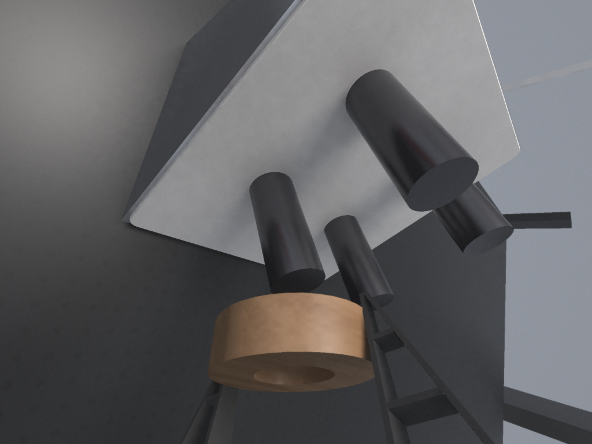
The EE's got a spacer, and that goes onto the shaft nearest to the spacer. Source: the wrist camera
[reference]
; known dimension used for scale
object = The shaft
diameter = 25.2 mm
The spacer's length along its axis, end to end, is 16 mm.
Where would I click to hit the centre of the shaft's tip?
(298, 283)
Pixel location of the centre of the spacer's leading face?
(293, 326)
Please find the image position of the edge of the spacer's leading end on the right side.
(370, 321)
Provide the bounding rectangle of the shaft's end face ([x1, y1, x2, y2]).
[270, 268, 325, 297]
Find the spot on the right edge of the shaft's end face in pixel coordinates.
(325, 276)
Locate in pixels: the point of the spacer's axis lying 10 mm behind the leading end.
(293, 355)
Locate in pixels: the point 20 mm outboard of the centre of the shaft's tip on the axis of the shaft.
(310, 327)
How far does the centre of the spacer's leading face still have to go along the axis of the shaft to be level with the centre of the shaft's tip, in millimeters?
21.8 mm
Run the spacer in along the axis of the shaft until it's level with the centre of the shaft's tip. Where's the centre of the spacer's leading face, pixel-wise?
(280, 274)
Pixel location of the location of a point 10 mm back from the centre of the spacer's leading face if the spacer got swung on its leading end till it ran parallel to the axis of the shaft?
(300, 354)
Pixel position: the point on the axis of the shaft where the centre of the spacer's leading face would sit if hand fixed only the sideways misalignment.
(312, 332)
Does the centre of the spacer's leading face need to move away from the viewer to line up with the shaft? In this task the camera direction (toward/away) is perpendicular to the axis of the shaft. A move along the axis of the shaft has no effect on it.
yes
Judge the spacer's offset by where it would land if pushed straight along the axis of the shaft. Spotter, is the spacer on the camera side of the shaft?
Yes
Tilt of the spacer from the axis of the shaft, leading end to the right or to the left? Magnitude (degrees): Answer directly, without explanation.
13° right
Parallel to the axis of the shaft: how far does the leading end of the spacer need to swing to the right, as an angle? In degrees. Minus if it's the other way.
-13
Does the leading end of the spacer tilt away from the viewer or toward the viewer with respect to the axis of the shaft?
away
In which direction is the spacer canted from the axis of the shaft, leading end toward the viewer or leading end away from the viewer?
away
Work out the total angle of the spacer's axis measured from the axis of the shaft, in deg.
13
